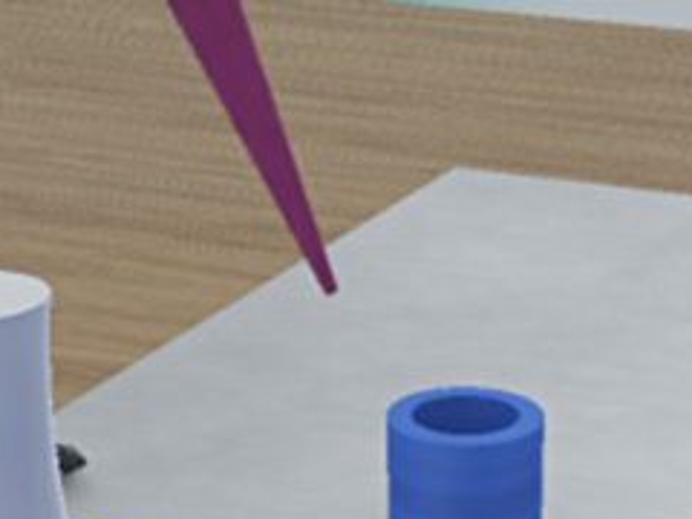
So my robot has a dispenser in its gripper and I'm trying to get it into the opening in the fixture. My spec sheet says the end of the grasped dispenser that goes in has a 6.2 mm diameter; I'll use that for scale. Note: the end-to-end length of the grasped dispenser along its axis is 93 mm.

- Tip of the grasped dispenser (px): (330, 290)
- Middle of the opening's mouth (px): (465, 414)
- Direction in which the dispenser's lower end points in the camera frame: [0.25, 0.59, 0.77]

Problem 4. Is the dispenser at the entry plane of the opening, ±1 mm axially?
No
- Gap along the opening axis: 10.9 mm
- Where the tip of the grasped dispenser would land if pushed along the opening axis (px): (334, 417)

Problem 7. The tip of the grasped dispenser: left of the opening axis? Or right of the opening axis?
Left

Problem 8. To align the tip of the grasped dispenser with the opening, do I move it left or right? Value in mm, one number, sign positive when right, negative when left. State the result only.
+10.9

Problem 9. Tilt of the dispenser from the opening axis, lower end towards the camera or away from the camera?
Away

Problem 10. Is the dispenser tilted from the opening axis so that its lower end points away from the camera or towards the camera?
Away

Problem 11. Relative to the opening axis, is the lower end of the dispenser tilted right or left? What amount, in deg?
Right, 17°
